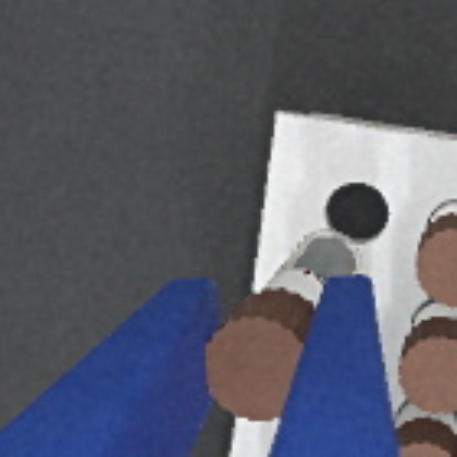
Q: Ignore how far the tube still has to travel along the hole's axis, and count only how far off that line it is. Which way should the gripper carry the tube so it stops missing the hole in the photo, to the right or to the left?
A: It should carry it to the right.
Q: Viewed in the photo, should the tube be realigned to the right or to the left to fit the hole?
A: Right
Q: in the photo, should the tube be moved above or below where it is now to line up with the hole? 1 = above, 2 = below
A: 2
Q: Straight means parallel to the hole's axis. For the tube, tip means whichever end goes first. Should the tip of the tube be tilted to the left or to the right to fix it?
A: The tip should be tilted to the left.
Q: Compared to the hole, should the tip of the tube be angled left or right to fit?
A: Left.
